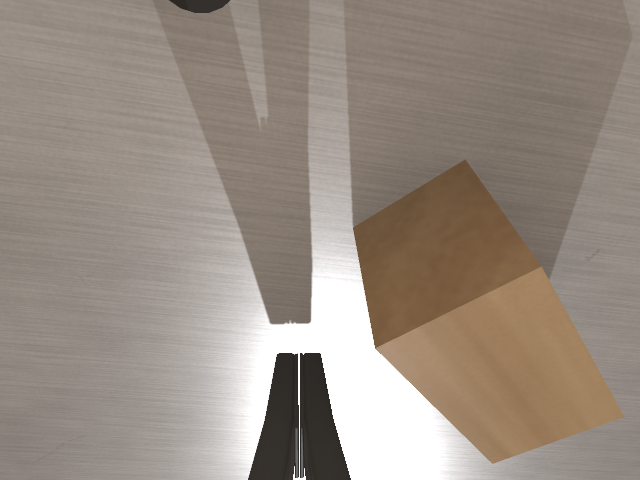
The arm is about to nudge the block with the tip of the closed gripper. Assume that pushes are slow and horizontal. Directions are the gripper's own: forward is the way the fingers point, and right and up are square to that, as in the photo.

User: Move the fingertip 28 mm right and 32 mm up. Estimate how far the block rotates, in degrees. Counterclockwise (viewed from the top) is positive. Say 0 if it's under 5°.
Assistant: -34

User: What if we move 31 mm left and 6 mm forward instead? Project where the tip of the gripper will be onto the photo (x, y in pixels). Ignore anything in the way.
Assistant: (186, 364)

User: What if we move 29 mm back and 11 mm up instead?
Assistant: (299, 469)
